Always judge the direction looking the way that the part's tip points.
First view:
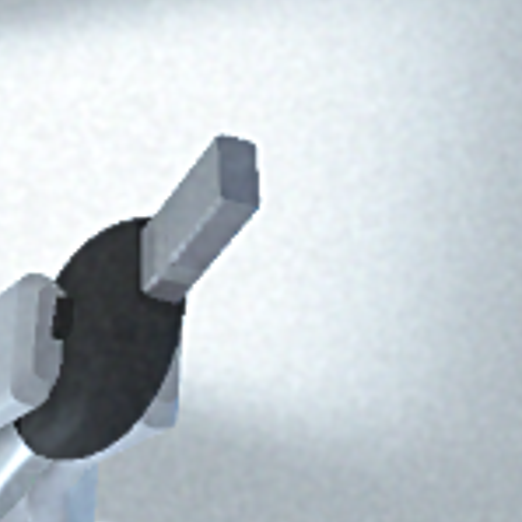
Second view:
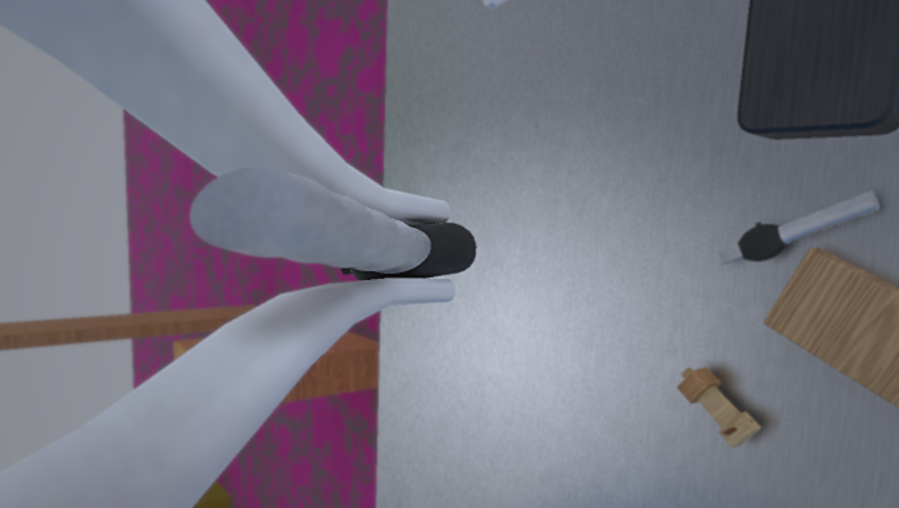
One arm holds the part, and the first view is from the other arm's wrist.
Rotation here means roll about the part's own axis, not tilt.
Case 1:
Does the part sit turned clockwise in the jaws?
No

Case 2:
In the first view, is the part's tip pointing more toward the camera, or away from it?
Toward
